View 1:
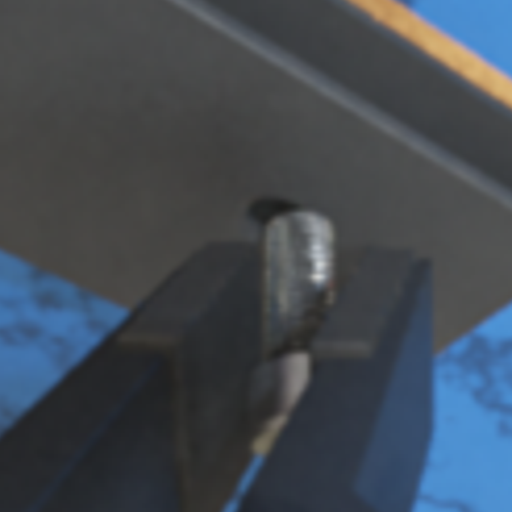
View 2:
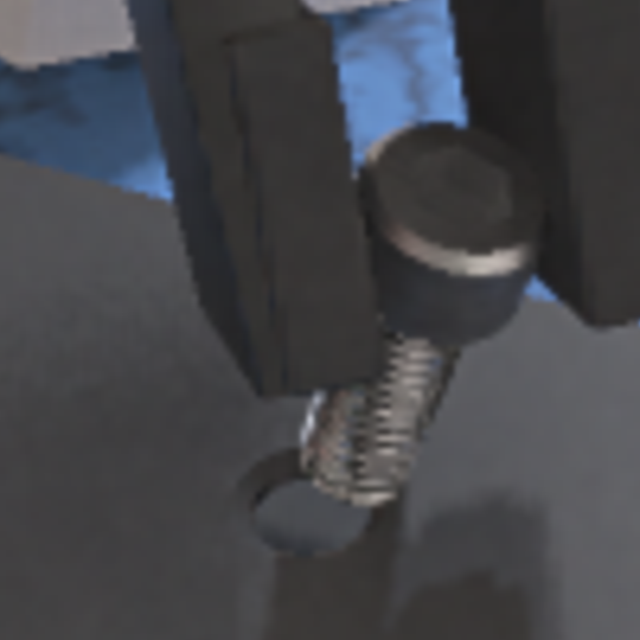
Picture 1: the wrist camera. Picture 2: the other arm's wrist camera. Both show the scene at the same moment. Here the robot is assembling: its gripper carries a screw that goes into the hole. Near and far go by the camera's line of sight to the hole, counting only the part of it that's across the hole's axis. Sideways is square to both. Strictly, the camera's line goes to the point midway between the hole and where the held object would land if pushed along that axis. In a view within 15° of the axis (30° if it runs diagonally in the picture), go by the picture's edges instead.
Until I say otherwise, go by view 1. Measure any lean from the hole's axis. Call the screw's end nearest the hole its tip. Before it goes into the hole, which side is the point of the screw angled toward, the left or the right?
It's angled toward the left.
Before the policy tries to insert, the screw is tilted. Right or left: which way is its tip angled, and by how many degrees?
Left, 19 degrees
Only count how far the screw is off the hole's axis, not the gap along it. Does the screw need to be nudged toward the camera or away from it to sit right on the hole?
Away from it
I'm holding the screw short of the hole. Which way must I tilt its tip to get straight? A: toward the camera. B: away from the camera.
B
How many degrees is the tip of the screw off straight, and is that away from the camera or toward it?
5°, toward the camera
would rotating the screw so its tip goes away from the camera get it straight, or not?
yes
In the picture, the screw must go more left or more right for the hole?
More left
